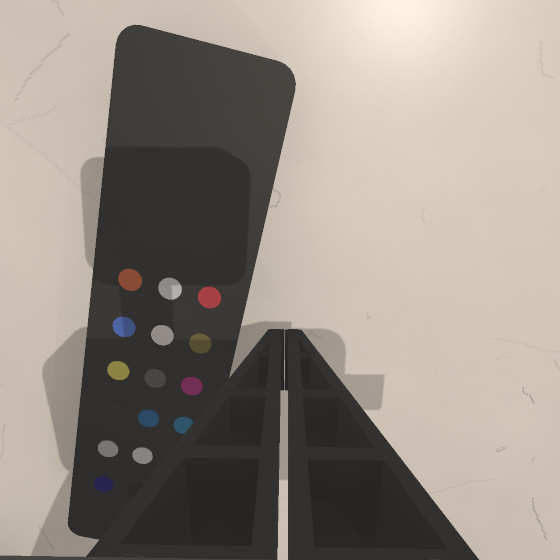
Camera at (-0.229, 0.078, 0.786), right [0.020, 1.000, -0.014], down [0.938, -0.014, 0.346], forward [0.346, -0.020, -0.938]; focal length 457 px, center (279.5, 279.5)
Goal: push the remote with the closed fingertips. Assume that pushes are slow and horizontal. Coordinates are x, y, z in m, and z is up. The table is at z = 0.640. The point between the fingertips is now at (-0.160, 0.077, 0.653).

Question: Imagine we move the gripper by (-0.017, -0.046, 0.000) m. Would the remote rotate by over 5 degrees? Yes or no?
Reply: Yes

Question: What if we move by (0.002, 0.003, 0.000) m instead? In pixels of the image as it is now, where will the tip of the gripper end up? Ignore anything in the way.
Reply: (295, 341)

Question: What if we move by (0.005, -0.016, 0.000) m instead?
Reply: (235, 350)
